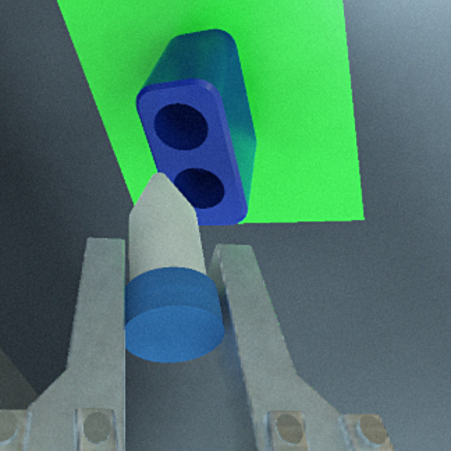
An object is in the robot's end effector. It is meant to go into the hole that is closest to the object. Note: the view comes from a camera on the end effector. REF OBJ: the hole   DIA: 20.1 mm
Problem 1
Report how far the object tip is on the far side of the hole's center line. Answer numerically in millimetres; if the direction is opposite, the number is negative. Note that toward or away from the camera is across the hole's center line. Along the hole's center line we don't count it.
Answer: 0.5
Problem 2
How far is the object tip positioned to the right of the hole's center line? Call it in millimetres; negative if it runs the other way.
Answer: -0.6
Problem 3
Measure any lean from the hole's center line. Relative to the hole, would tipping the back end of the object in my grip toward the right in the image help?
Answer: No
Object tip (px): (158, 178)
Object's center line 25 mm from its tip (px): (164, 242)
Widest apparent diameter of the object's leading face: 15 px
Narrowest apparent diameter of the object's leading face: 11 px
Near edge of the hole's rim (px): (189, 105)
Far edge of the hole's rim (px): (172, 148)
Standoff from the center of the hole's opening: 29.2 mm
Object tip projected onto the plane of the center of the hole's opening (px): (178, 128)
